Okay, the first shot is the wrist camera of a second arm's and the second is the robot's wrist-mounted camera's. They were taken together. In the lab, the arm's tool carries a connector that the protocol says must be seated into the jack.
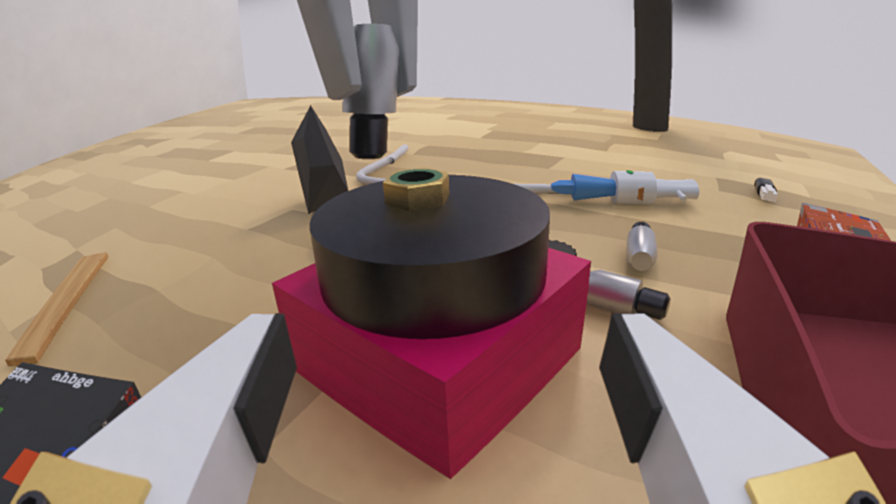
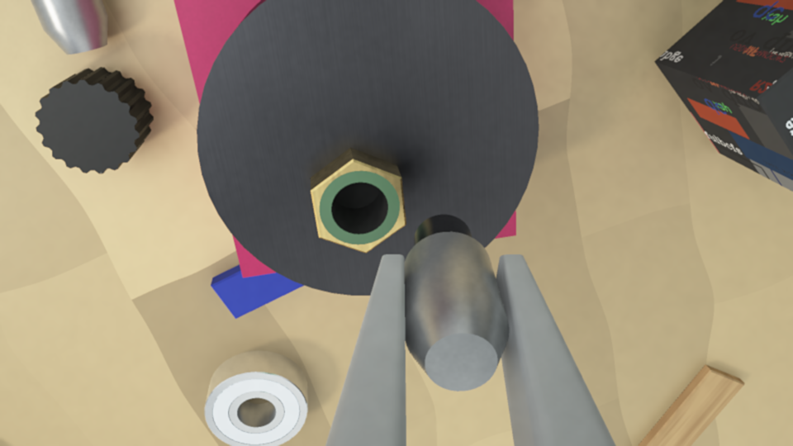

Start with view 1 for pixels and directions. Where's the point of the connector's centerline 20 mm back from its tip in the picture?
[369, 92]
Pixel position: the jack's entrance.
[416, 176]
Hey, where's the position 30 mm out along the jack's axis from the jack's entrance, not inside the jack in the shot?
[410, 85]
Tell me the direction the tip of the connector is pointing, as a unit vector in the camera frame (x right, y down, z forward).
[-0.06, 0.94, 0.35]
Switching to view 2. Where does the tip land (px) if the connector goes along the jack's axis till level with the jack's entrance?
[433, 217]
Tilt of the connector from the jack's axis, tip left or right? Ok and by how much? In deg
7.6° right
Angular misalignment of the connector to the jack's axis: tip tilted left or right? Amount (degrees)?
7.6° right
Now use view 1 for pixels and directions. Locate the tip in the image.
[368, 157]
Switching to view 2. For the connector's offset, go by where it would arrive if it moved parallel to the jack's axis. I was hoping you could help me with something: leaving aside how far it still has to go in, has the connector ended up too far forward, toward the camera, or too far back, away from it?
back
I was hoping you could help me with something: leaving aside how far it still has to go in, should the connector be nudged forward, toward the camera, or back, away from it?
forward
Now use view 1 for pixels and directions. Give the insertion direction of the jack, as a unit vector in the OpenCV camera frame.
[0.04, 0.90, 0.44]
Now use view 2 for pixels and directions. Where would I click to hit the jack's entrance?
[359, 208]
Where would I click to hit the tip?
[442, 236]
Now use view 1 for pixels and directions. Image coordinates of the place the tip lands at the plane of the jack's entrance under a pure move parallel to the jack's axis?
[370, 186]
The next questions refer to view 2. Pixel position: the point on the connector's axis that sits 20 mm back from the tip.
[450, 288]
